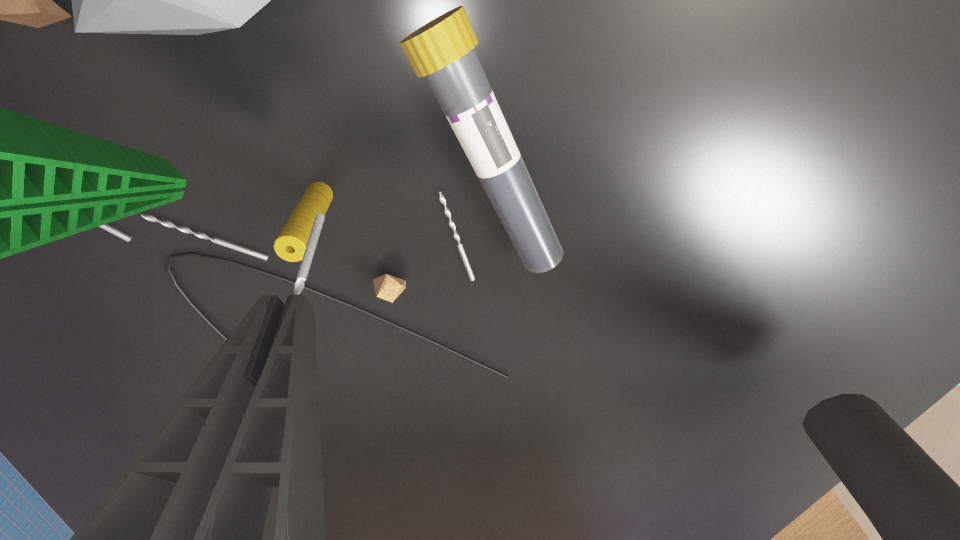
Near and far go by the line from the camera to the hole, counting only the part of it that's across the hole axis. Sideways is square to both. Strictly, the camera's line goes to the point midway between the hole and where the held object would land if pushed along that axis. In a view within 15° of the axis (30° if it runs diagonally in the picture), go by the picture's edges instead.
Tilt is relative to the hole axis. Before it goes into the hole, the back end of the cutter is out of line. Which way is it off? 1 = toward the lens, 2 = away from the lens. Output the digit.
2

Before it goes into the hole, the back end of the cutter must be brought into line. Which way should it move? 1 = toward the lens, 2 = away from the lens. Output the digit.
1

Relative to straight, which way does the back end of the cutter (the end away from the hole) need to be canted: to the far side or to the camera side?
Camera side

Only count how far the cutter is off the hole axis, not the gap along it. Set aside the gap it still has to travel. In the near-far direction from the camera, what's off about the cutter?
It's too near the camera.

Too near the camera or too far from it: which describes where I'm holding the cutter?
Too near the camera.

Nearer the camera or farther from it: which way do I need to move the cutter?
Farther from it.

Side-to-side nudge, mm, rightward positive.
-4.1 mm

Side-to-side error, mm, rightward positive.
4.1 mm
